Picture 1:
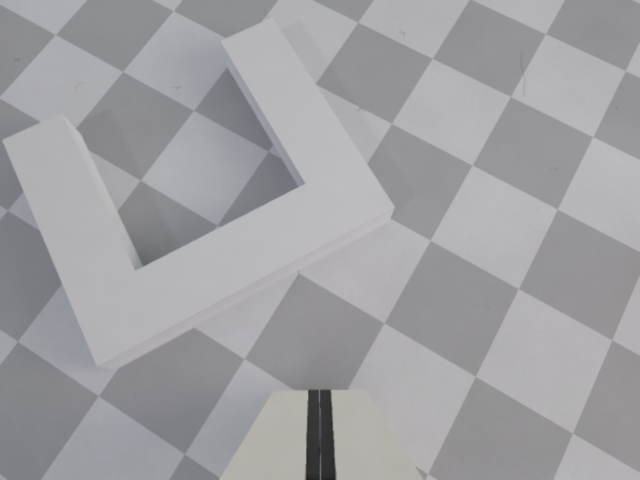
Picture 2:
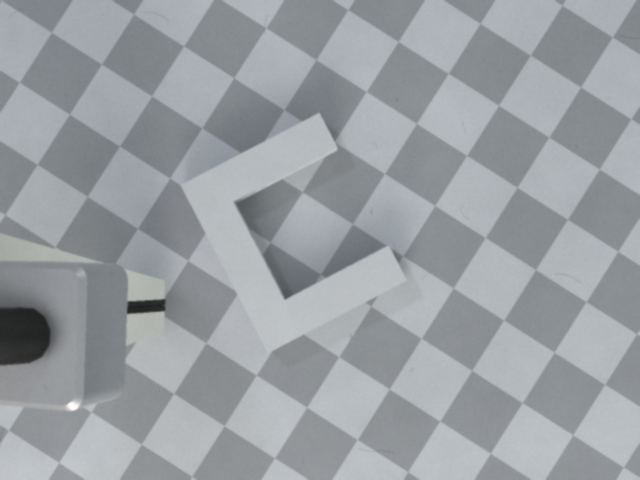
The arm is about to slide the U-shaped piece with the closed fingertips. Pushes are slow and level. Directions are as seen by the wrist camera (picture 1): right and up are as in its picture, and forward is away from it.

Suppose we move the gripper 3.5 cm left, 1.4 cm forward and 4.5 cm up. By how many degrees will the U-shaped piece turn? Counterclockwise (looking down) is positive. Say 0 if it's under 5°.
-29

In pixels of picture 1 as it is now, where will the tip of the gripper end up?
(177, 215)

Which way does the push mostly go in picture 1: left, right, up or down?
up

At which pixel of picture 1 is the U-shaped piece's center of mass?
(209, 201)
